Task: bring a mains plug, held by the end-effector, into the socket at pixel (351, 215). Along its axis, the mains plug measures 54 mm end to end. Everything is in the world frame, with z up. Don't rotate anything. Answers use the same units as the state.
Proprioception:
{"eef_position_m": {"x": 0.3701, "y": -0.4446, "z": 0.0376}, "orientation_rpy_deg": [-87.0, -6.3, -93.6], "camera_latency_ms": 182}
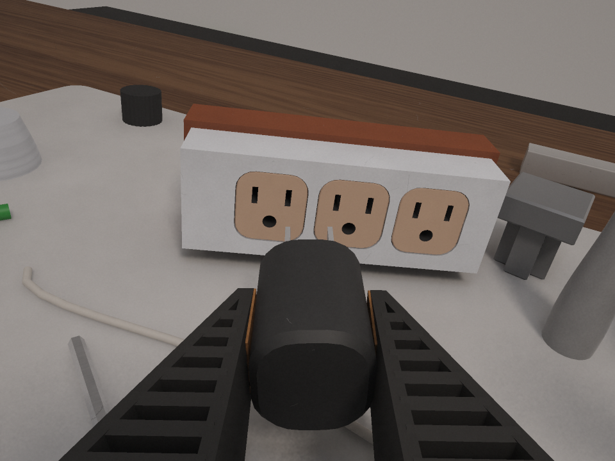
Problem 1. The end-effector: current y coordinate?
-0.4446
